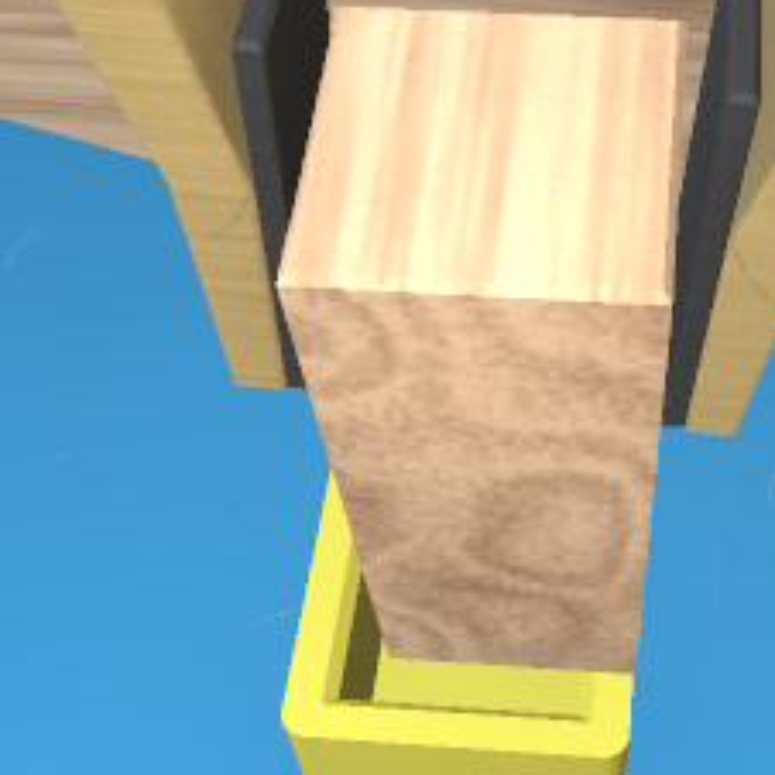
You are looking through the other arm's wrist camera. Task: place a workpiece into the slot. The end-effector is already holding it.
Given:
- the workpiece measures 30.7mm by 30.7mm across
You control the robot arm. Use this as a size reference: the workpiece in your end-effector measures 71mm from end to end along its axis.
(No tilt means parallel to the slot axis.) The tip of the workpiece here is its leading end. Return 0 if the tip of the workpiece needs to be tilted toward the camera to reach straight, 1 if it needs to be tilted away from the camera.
0
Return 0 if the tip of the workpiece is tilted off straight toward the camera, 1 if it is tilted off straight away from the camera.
1
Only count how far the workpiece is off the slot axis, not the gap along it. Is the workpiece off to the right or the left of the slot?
It's off to the right.
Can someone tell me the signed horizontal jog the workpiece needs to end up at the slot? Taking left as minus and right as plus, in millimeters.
-7.2 mm
